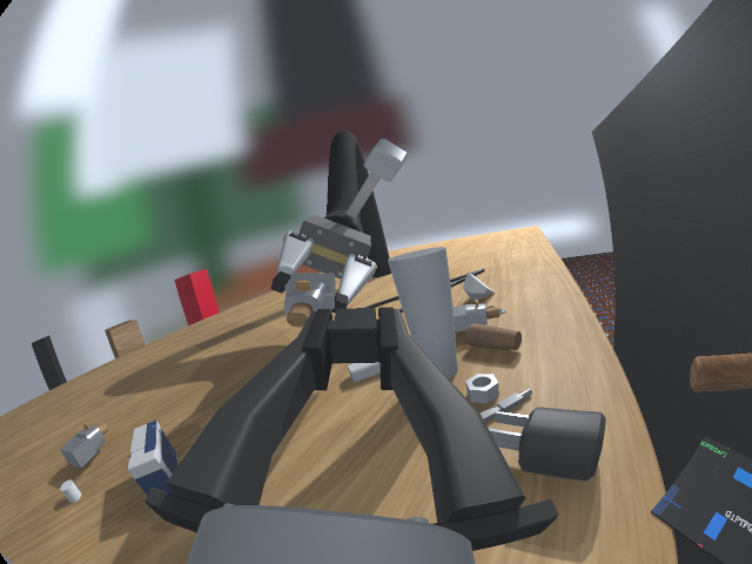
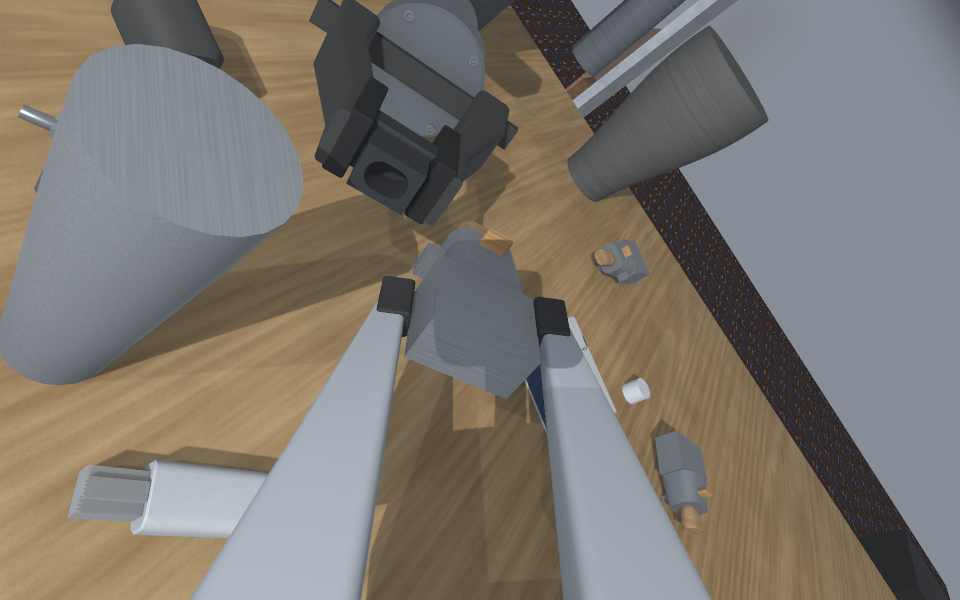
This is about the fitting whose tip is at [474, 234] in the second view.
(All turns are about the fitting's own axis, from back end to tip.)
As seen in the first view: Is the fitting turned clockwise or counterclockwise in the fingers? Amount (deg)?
Counterclockwise, 21°
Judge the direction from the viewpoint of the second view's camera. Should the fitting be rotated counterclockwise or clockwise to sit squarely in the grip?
Counterclockwise
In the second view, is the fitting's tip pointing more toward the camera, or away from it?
Away
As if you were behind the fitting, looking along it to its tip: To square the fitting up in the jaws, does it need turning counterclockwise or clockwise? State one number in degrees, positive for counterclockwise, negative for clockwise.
21
